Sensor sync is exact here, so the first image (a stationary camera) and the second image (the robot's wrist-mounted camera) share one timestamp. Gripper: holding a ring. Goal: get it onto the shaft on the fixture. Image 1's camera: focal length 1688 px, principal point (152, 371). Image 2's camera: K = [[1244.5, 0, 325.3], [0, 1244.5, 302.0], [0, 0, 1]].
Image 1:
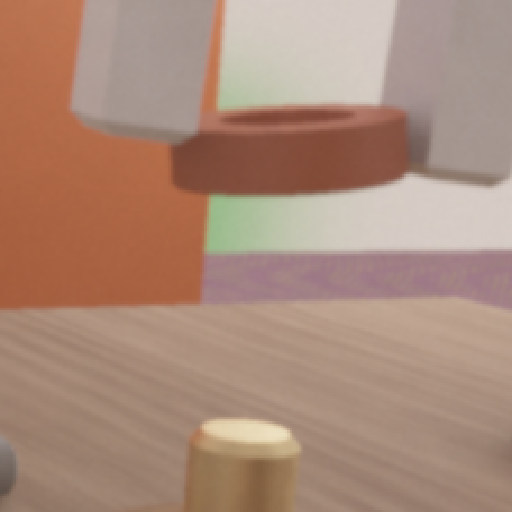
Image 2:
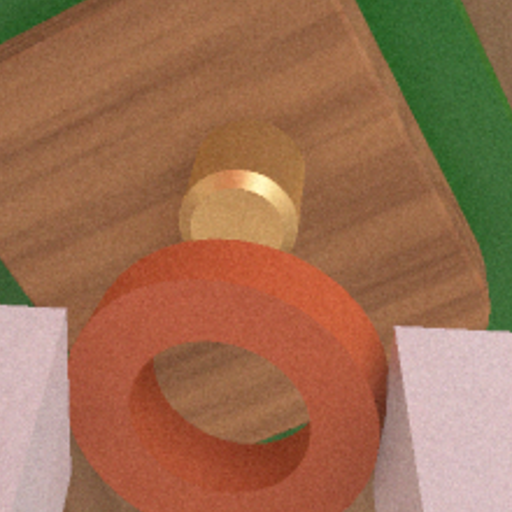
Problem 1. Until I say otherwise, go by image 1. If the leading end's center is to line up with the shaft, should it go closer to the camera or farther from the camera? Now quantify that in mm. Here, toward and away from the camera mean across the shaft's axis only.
closer, 2.8 mm
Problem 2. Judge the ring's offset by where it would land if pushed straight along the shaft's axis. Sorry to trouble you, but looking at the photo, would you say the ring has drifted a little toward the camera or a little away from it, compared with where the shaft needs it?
away
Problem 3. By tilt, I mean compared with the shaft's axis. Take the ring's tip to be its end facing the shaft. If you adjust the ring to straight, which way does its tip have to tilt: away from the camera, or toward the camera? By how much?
Toward the camera, 3 degrees
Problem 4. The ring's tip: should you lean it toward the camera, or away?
toward
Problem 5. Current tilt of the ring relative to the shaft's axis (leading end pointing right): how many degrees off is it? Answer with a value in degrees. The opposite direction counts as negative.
7
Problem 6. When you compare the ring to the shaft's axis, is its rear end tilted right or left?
left
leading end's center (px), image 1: (289, 178)
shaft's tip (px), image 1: (245, 430)
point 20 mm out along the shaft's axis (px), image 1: (258, 285)
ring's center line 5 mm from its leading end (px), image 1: (288, 141)
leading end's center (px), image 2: (238, 372)
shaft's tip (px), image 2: (237, 230)
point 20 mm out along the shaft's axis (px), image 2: (219, 312)
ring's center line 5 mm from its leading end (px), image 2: (227, 401)
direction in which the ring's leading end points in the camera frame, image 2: [0.17, -0.51, 0.84]
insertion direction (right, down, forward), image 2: [0.04, -0.52, 0.85]
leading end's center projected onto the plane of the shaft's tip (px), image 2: (265, 220)
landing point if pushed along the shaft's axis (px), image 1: (266, 427)
